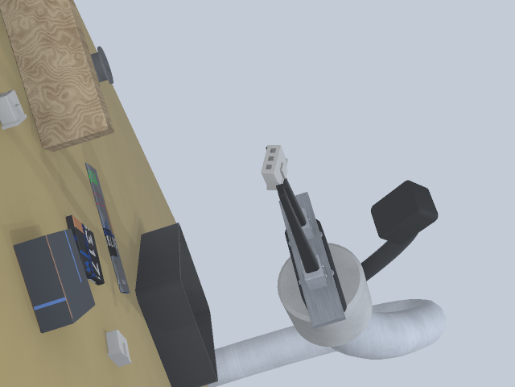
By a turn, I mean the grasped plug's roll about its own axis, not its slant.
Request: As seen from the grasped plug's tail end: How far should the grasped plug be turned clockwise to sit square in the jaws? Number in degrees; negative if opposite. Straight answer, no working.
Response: 24
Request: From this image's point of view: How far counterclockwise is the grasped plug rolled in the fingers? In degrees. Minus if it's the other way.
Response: -24
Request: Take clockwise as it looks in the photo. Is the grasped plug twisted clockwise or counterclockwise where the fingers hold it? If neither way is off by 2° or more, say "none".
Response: Clockwise
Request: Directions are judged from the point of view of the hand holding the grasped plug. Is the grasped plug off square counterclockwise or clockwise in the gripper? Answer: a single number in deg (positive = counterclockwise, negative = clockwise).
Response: 24
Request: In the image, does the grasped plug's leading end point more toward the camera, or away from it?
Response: Toward
